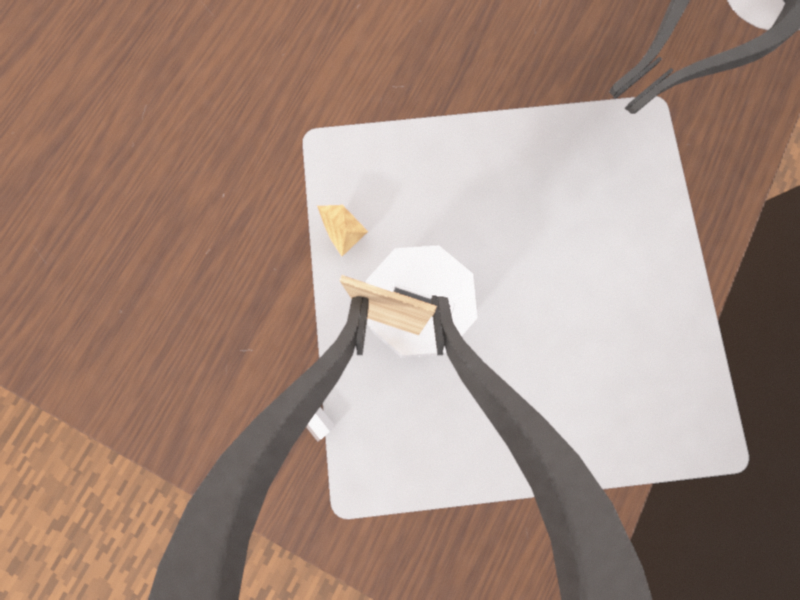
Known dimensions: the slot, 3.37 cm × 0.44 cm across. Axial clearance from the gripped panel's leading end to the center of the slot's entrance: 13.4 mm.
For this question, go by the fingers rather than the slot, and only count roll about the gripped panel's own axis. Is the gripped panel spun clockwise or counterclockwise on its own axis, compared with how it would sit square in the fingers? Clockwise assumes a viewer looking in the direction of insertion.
Clockwise

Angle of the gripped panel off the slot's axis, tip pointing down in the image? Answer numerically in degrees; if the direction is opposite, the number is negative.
0

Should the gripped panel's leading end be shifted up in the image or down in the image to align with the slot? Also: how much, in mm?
Up, 15.8 mm

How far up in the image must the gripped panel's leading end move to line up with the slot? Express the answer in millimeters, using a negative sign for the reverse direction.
15.8
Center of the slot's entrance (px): (422, 299)
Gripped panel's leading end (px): (391, 324)
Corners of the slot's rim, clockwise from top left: (395, 286), (451, 305), (449, 312), (393, 293)
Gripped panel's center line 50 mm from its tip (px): (390, 312)
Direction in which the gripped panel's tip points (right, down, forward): [-0.01, 0.16, 0.99]
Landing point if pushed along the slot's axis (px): (391, 327)
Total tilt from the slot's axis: 0°
